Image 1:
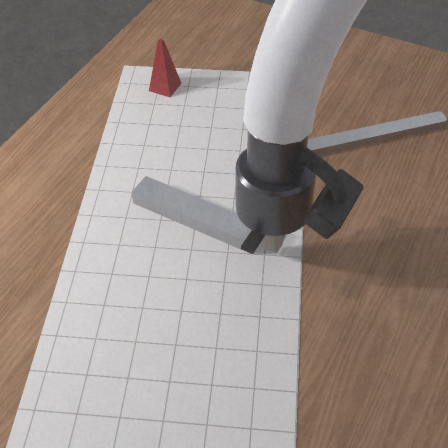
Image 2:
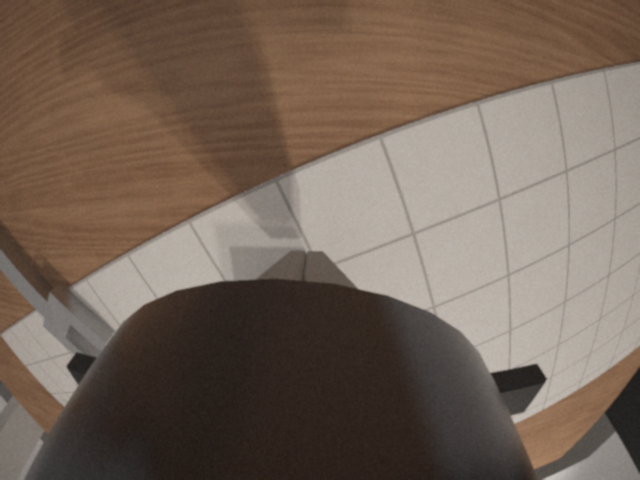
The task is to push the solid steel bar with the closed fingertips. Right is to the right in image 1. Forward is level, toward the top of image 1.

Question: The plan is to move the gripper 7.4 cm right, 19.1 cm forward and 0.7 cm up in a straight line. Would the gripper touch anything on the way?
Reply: No
